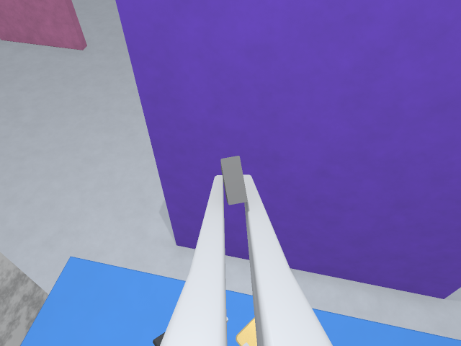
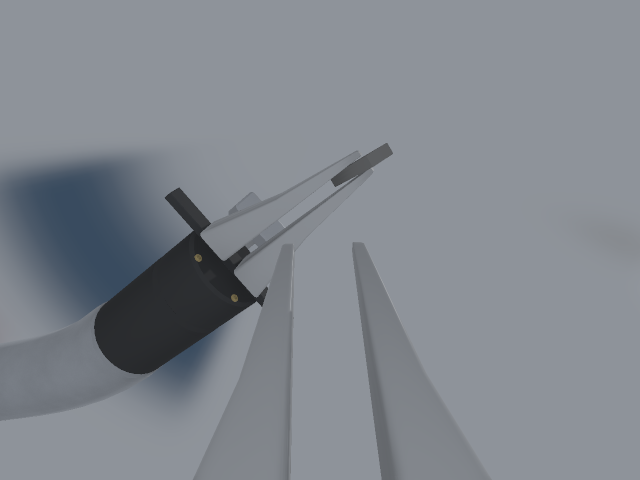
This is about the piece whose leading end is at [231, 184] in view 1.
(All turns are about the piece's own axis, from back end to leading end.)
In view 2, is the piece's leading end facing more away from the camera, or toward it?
toward
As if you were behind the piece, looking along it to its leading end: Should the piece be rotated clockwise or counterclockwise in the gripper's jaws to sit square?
clockwise
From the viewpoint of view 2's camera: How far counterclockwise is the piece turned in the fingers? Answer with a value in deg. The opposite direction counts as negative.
-9
